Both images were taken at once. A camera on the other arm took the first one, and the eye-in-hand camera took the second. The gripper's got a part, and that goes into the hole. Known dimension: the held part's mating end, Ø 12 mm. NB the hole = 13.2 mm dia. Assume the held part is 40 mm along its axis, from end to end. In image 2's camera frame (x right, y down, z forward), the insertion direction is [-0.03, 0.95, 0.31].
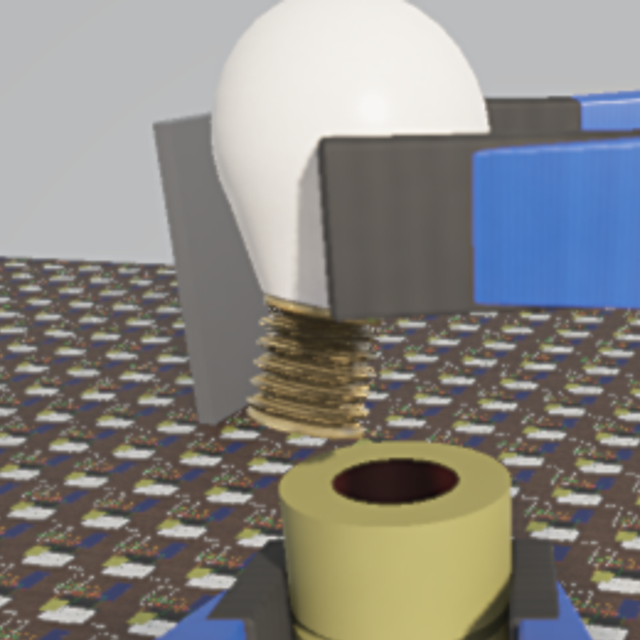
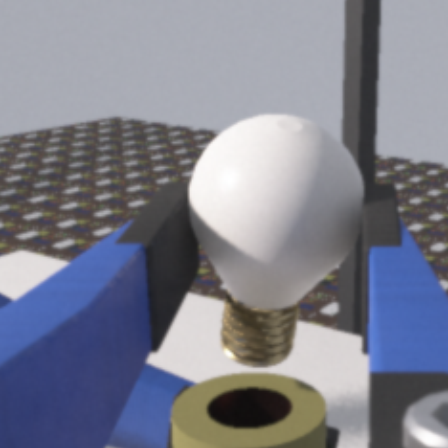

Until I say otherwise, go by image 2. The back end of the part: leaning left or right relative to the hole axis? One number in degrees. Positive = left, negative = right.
-7

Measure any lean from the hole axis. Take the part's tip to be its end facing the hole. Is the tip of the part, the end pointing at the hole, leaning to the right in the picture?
No

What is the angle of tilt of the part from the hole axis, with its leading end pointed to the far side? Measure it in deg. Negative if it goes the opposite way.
15

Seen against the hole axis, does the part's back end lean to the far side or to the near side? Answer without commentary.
near side

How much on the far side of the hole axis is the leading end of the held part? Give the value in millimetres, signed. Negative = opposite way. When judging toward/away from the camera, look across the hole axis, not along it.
8.5

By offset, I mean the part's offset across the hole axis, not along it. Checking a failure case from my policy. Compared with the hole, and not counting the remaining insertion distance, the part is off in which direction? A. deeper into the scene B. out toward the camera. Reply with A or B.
A

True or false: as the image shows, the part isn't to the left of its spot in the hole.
True

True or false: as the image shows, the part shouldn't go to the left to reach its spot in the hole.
False
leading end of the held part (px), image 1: (305, 425)
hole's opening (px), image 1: (395, 480)
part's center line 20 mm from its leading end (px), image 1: (339, 218)
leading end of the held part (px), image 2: (256, 344)
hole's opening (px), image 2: (249, 407)
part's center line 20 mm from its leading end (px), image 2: (271, 242)
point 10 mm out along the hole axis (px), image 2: (249, 347)
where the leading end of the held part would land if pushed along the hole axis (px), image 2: (256, 381)
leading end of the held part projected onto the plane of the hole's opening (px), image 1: (310, 486)
